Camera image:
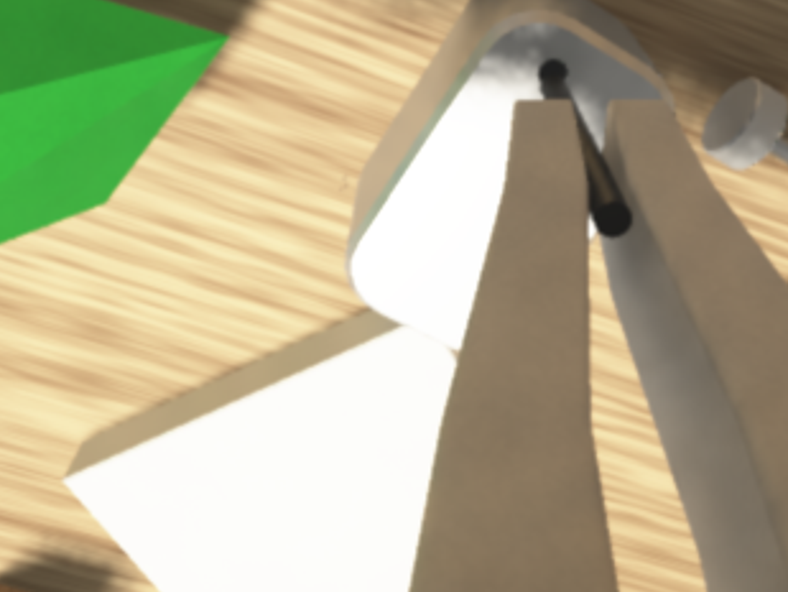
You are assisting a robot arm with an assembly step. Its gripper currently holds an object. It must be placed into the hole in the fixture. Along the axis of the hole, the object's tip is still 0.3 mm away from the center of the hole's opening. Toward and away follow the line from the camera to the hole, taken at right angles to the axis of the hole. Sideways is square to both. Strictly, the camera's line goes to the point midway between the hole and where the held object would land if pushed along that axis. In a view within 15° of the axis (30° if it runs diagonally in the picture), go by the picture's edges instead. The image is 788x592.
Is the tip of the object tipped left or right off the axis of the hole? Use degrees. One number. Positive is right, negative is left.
-2
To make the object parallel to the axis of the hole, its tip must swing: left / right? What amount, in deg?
Right, 2 degrees
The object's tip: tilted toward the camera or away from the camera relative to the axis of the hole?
Away
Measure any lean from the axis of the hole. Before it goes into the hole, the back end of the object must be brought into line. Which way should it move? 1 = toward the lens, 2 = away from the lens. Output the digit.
2
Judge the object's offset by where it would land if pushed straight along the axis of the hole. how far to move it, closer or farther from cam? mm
closer, 2.1 mm
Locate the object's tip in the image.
(553, 88)
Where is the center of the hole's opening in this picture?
(552, 73)
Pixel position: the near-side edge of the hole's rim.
(548, 60)
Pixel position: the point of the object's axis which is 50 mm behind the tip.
(611, 217)
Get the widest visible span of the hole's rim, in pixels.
29 px
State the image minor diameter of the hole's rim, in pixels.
27 px
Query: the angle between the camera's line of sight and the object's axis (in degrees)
18 degrees
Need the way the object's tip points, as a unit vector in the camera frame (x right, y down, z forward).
[-0.02, -0.38, 0.93]
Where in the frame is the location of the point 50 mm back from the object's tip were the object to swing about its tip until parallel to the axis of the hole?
(605, 238)
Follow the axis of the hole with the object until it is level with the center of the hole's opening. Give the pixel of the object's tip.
(553, 87)
